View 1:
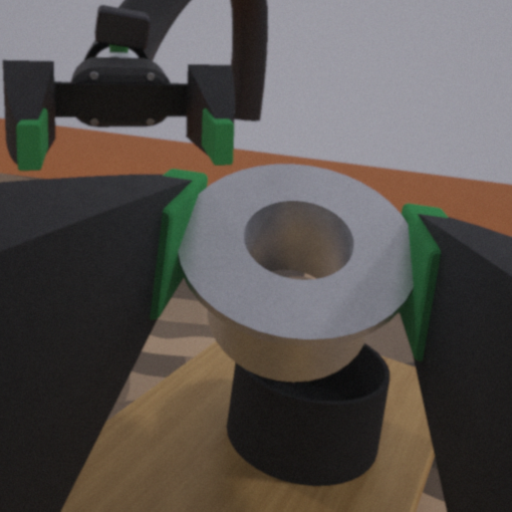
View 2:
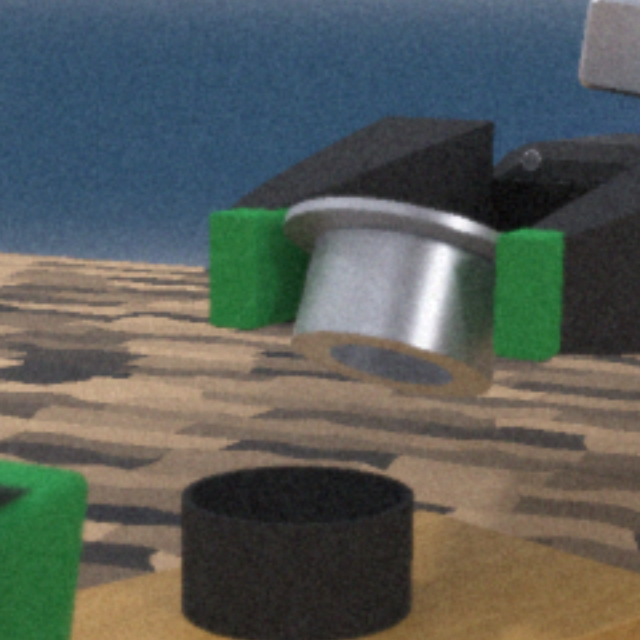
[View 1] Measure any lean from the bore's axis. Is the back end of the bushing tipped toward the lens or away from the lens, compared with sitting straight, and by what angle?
Toward the lens, 27°
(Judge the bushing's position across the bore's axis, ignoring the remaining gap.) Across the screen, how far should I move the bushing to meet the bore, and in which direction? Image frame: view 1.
8 mm to the right
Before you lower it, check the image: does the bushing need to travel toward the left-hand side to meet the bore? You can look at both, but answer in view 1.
No
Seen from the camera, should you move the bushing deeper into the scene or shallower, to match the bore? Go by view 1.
Deeper
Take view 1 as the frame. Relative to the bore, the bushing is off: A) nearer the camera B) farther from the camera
A
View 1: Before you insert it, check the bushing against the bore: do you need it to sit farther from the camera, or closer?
Farther
